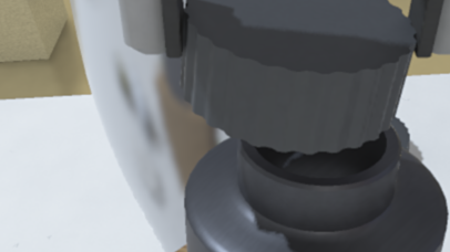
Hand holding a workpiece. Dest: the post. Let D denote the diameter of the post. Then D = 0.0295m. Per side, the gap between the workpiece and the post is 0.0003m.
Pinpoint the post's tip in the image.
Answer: (318, 136)

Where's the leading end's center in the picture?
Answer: (288, 88)

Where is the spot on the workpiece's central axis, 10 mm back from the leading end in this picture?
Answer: (297, 33)

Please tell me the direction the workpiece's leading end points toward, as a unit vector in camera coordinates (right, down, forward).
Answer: [-0.10, 0.82, 0.57]

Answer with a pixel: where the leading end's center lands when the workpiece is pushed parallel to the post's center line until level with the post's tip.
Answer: (285, 151)

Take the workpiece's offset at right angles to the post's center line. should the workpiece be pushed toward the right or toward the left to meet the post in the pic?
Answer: toward the right

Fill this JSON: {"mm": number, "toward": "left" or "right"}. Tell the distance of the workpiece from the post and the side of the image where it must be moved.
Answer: {"mm": 5.7, "toward": "right"}

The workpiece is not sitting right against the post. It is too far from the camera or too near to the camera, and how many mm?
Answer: Too near to the camera, by 5.4 mm.

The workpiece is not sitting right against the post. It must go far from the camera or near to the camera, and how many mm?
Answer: Far from the camera, by 5.4 mm.

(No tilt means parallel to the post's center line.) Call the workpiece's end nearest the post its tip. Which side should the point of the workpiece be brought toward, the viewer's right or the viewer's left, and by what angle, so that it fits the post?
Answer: The viewer's right, 6°

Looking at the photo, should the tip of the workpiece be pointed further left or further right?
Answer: It should be pointed further right.
